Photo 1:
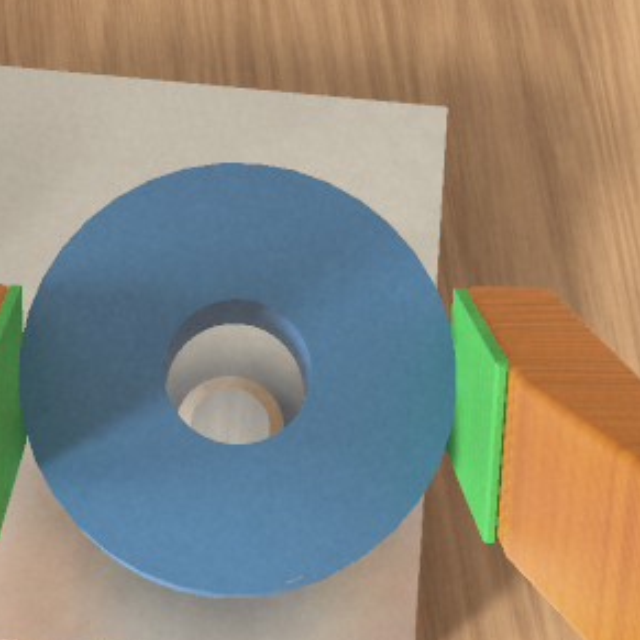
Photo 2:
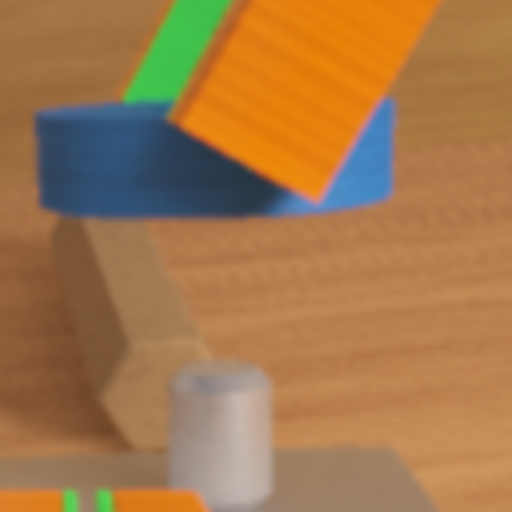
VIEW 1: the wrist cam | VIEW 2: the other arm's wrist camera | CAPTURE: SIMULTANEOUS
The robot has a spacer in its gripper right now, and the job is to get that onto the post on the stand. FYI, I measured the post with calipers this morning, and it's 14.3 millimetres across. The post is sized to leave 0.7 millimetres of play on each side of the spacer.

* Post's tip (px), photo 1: (229, 427)
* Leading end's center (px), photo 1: (234, 390)
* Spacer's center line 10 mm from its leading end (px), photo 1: (237, 374)
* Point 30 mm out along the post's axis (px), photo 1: (236, 385)
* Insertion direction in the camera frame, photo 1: [0.00, 0.24, 0.97]
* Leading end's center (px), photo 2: (212, 198)
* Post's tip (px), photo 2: (219, 367)
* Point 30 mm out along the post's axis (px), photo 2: (217, 144)
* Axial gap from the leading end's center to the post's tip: 22.9 mm
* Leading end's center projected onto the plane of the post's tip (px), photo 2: (214, 368)
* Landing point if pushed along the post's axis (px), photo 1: (230, 422)
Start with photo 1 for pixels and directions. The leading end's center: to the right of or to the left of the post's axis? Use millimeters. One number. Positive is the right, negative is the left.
0.0
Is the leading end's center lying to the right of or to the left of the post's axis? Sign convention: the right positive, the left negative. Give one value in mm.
0.0
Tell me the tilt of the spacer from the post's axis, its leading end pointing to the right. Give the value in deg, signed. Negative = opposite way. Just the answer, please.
0.0
